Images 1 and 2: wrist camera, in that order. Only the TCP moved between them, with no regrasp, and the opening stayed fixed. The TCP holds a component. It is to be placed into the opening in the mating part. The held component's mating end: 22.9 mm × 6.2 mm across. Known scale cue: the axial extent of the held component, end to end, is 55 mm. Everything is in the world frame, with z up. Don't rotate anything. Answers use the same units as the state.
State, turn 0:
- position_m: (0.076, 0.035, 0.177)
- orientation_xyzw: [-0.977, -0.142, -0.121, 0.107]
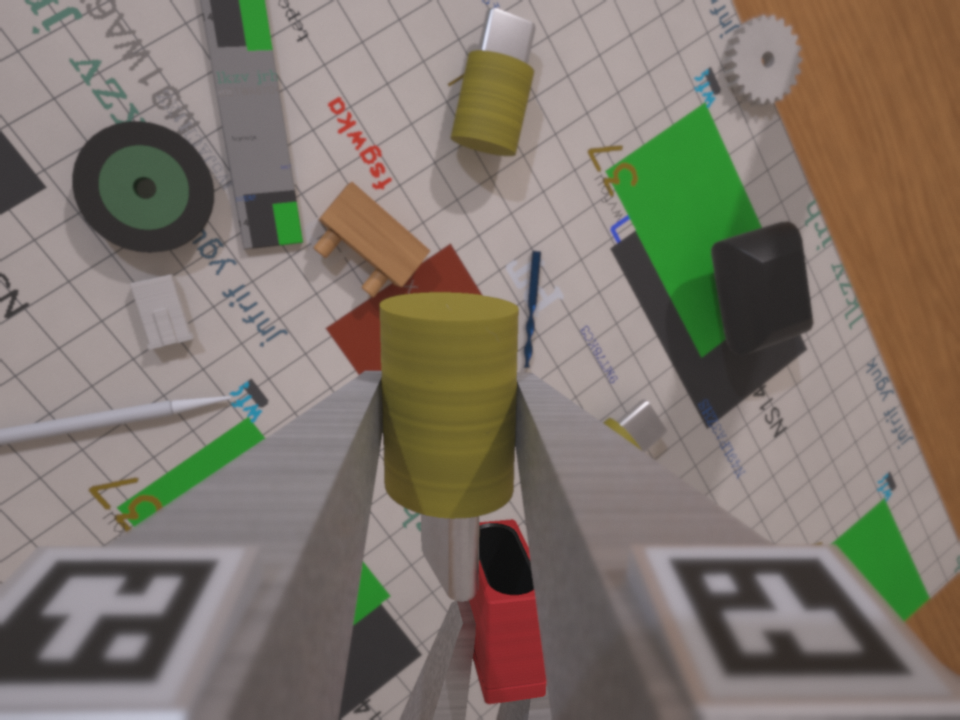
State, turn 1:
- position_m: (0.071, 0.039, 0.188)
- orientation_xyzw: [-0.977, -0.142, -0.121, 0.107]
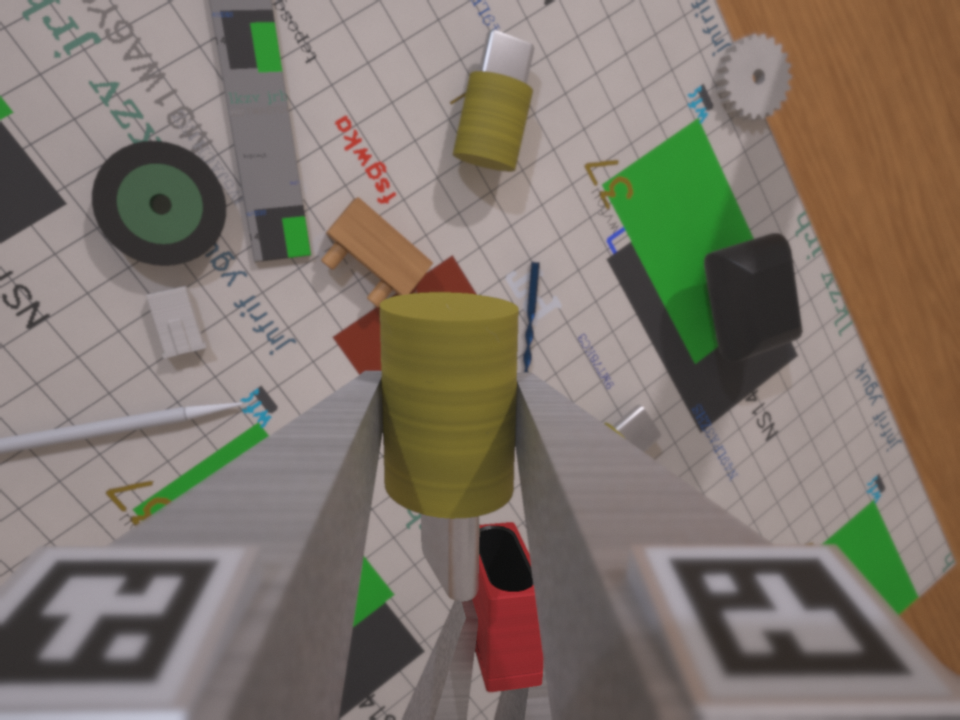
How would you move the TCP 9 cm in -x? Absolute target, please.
(-0.019, 0.039, 0.188)
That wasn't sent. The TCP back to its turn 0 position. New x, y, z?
(0.076, 0.035, 0.177)
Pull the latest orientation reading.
[-0.977, -0.142, -0.121, 0.107]
